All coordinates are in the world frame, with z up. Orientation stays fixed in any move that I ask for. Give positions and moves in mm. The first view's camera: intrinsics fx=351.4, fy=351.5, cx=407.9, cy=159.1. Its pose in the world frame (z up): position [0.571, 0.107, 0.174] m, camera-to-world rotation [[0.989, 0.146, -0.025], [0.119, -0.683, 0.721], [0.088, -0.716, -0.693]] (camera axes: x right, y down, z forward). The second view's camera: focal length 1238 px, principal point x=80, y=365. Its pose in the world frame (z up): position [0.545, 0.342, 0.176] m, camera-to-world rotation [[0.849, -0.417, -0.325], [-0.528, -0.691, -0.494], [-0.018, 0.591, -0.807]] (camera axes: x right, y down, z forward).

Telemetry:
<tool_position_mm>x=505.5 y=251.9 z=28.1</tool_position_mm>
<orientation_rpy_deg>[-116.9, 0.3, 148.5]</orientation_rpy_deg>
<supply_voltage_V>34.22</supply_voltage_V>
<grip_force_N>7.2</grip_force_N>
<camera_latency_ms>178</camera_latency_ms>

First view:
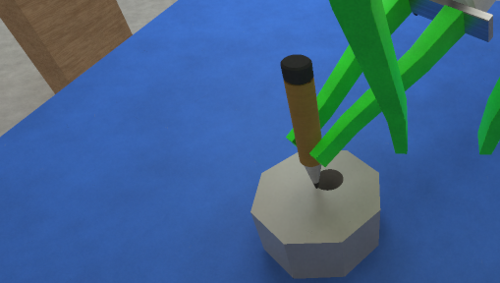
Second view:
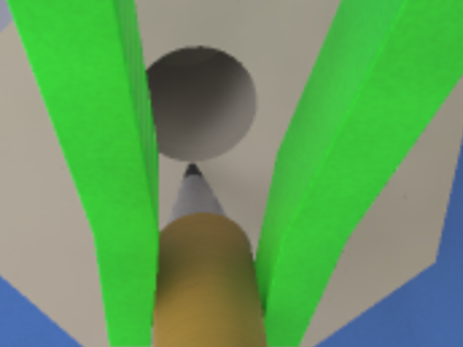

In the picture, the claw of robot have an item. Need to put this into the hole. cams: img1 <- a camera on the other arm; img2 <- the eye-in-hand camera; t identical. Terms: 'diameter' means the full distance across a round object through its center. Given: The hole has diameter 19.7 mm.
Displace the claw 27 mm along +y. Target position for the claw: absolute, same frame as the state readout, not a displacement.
x=505.5 y=278.9 z=28.1
